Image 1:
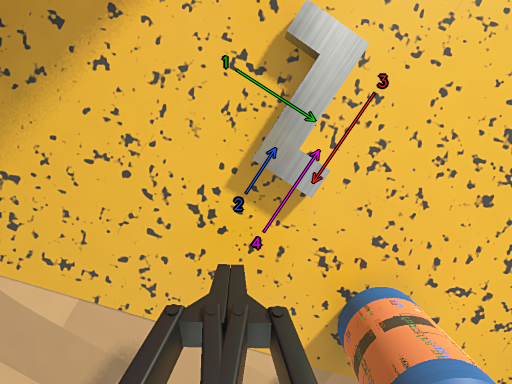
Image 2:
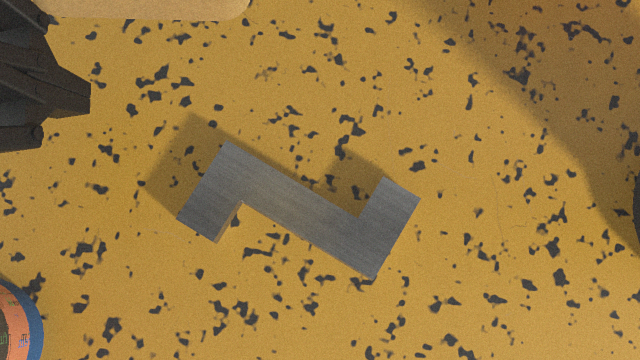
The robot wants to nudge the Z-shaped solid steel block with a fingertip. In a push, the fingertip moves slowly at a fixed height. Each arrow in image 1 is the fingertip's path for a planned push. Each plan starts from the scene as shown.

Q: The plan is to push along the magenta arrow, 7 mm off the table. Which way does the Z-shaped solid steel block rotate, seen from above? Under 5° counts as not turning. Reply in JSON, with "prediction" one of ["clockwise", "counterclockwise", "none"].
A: {"prediction": "counterclockwise"}

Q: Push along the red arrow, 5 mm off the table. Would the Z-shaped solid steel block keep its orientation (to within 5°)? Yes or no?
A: No
